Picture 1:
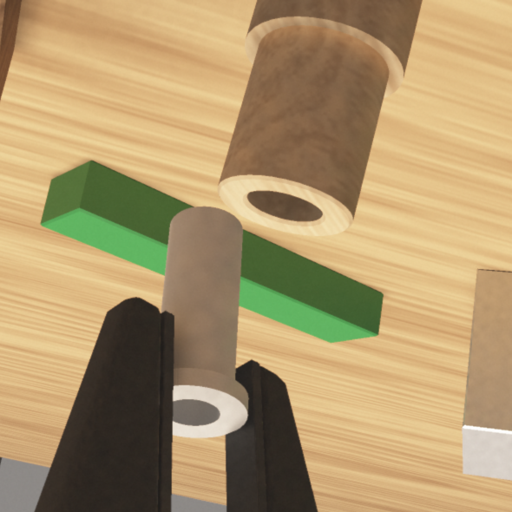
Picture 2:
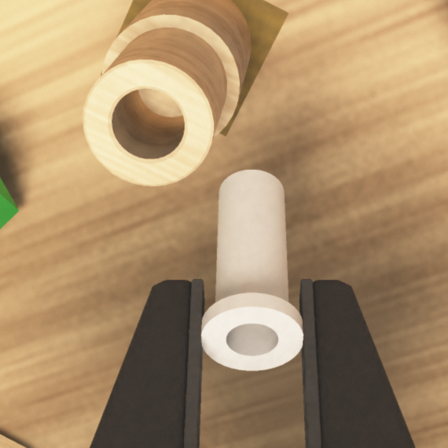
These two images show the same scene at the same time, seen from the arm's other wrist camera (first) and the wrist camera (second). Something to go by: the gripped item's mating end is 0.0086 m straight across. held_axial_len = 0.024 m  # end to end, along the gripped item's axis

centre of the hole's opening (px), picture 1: (283, 208)
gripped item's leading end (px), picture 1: (206, 229)
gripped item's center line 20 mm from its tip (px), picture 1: (194, 377)
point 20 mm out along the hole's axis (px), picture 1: (245, 350)
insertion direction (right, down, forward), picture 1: [0.27, -0.92, 0.28]
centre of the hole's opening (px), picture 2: (147, 125)
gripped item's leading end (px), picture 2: (251, 194)
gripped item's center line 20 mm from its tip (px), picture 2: (252, 311)
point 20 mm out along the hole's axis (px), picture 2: (120, 174)
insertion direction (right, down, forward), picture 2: [0.07, -0.39, 0.92]
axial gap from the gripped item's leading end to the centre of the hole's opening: 1.03 cm
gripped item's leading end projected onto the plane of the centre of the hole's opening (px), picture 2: (256, 167)
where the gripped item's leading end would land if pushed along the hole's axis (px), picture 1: (228, 151)
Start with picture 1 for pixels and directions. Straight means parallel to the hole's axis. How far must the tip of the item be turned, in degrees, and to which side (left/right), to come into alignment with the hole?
10 degrees, right
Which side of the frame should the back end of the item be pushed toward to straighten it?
Left
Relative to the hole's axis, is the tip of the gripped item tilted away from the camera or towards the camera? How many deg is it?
away, 20°
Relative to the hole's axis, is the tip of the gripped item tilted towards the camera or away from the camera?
away
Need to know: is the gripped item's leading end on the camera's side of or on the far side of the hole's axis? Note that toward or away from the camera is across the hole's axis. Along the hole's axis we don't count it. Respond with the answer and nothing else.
camera's side
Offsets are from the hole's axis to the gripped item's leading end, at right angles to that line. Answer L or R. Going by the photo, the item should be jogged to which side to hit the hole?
R
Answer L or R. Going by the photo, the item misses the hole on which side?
L
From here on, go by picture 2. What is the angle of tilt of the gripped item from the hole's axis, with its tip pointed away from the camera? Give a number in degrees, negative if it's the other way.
-19
